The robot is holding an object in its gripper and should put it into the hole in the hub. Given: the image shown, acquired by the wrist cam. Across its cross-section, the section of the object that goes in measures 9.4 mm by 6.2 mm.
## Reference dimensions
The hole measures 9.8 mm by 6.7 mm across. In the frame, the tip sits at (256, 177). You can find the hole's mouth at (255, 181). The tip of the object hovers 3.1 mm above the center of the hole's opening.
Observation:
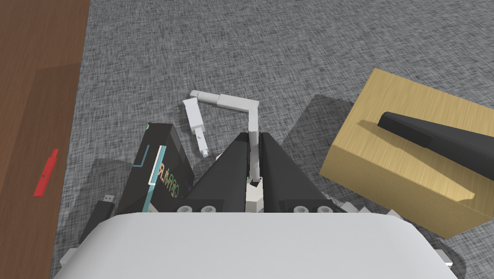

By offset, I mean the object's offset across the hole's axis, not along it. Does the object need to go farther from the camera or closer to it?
Closer to the camera, by 1.5 mm.
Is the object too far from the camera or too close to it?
Too far from the camera, by 1.5 mm.
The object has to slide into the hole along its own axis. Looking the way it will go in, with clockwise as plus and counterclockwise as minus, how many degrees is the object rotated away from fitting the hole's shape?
-27°
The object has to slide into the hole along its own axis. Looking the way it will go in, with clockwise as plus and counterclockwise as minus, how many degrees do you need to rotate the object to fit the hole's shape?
+27°
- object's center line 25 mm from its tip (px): (255, 164)
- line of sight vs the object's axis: 24°
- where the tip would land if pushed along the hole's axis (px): (256, 179)
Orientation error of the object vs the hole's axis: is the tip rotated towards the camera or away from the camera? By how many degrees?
2° away
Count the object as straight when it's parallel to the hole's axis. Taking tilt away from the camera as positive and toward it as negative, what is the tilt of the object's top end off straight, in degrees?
-2°
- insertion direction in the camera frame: [0.01, 0.56, 0.83]
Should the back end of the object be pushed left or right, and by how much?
Right, 2°
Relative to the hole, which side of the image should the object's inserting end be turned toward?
Left
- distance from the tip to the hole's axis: 1.8 mm
